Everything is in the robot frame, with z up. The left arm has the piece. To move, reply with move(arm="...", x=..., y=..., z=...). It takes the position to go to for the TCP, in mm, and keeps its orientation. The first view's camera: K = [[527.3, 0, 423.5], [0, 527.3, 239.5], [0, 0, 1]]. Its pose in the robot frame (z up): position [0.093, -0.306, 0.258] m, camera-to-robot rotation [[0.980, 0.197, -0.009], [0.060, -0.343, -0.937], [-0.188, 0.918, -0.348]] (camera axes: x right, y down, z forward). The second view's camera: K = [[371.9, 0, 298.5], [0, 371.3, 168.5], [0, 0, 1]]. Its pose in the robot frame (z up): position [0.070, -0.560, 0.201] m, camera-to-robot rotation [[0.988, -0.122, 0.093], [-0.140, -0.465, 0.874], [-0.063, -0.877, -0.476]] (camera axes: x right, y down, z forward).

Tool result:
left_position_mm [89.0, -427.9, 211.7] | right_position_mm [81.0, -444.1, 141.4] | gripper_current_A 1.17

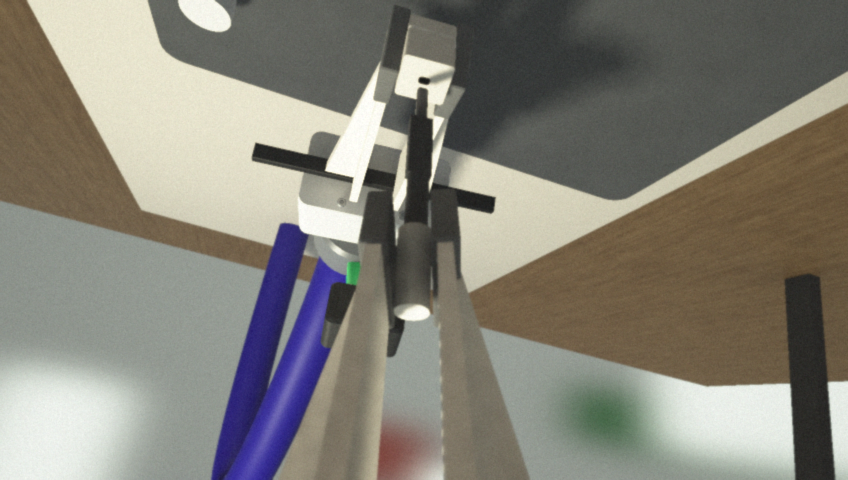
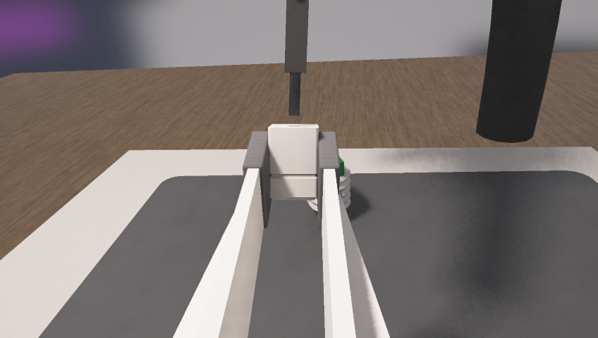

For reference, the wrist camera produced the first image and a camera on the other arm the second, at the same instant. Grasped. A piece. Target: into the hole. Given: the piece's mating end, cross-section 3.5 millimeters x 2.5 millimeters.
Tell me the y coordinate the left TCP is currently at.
-427.9

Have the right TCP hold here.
move(arm="right", x=81.0, y=-444.1, z=141.4)
